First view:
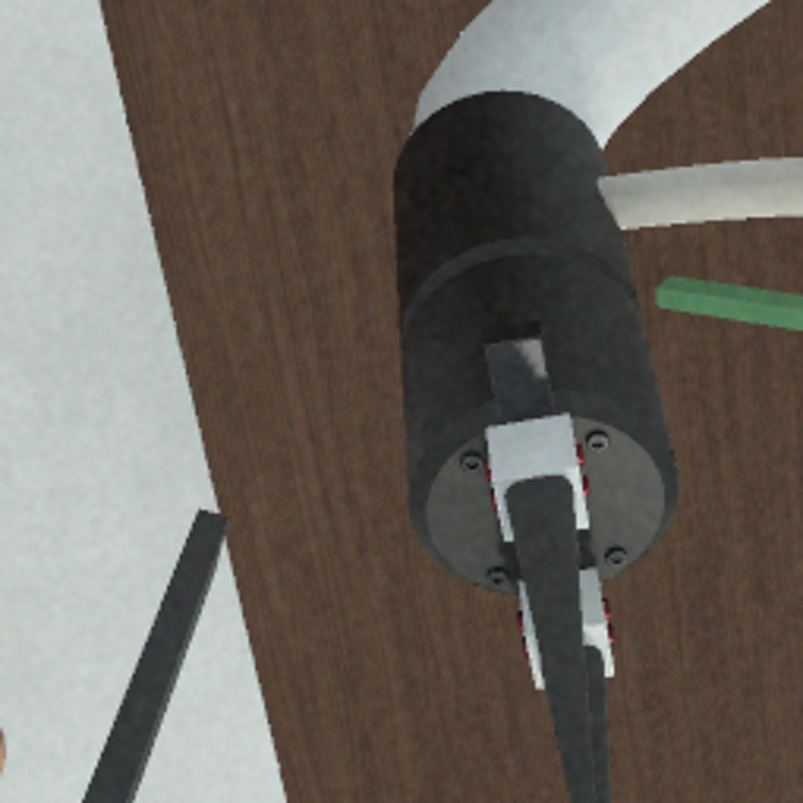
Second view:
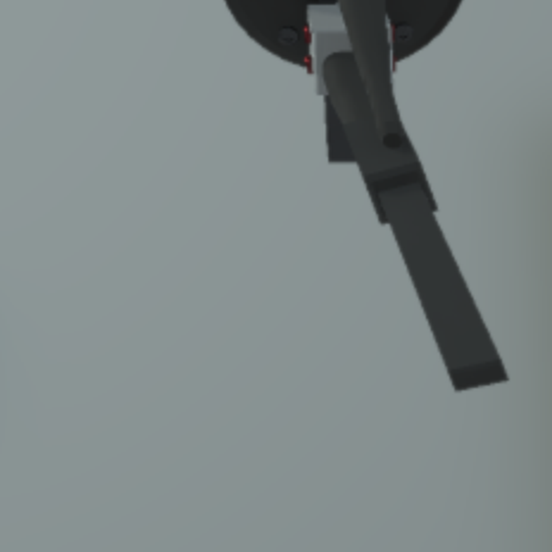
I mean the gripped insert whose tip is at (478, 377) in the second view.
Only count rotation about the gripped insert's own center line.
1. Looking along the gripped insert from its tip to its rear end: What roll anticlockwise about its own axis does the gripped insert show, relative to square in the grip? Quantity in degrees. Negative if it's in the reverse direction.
15.5
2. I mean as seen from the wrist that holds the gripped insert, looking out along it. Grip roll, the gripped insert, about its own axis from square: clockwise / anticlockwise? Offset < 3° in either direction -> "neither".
clockwise
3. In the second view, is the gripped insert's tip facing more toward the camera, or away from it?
toward
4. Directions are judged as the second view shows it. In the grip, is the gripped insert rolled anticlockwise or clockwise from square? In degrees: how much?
15.5° anticlockwise
